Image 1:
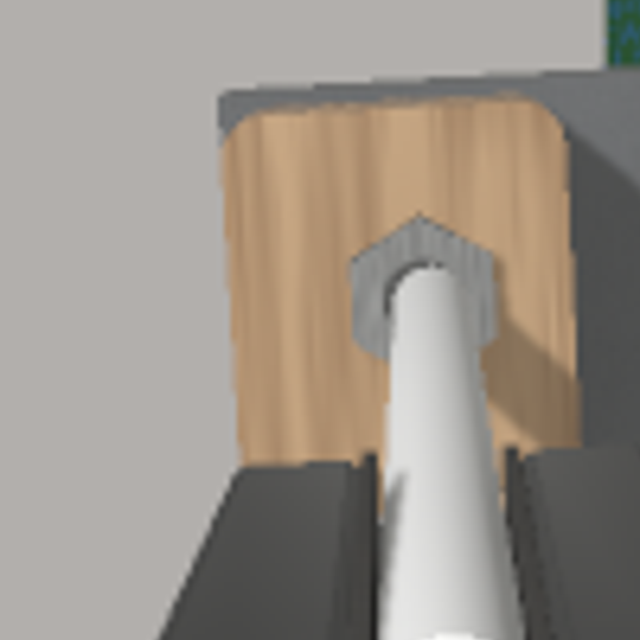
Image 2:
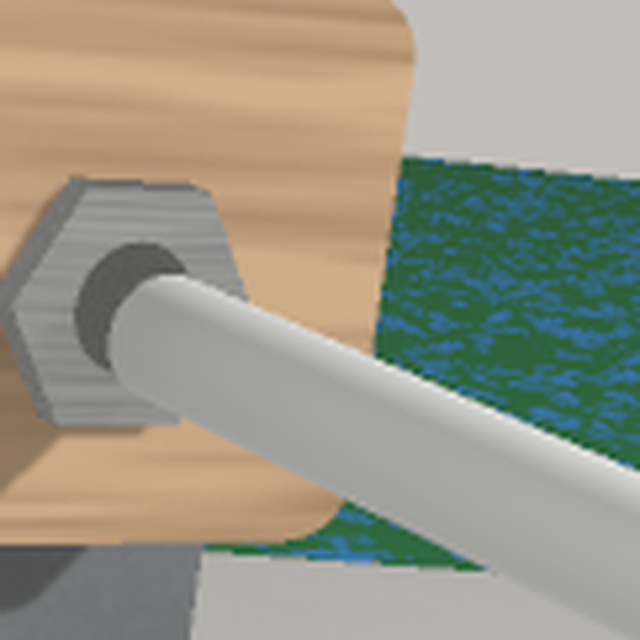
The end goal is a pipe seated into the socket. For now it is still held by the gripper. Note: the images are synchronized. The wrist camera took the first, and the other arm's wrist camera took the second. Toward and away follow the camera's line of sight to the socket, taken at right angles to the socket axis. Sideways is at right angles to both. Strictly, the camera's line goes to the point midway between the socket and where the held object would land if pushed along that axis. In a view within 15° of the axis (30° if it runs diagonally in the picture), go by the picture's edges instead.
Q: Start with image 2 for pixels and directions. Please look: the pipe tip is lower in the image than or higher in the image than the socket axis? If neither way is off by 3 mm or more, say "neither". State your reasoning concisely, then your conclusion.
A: Tip at (164,337), socket at (134,308)
Gap along the axis ≈ 3.3 mm
Pushed straight in, it lands at (132,322)
Its miss has a component of 13.7 px down in the image
Scale that way ≈ 18.89 px/mm
Offset = 13.7 / 18.89 = 0.7 mm
So: neither

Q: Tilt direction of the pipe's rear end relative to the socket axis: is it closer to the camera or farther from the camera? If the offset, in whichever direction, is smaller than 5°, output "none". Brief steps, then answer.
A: If it were straight, the pipe would be seen about 34° from end-on
It's seen about 33° from end-on
Its rear end leans 34 - 33 = 1° closer to the camera, so its tip points farther from the camera
So: none
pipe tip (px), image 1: (432,304)
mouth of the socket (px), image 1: (423,300)
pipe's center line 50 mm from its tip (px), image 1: (437,411)
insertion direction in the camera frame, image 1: [0.01, -0.09, 1.00]
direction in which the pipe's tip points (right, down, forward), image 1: [0.01, -0.10, 1.00]
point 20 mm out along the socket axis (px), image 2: (341,401)
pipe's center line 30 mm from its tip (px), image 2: (491,488)
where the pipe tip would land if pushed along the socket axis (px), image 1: (431,299)
